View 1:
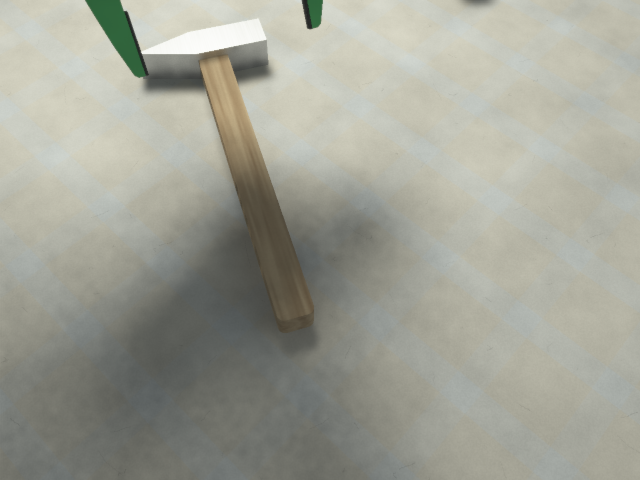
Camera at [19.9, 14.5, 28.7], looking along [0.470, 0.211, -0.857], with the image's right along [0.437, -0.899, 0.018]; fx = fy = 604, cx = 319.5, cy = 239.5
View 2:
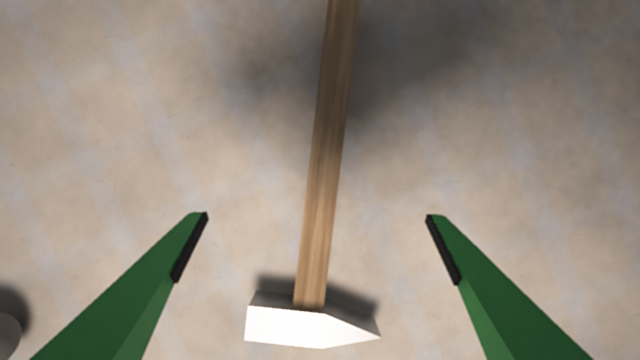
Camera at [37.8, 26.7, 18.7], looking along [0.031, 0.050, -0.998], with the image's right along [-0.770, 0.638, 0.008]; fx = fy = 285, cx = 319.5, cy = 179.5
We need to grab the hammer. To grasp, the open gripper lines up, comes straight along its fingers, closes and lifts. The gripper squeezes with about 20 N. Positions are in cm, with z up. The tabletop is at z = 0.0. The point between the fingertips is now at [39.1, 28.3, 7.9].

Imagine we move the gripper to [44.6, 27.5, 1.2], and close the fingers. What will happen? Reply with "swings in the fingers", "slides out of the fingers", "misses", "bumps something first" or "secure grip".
bumps something first
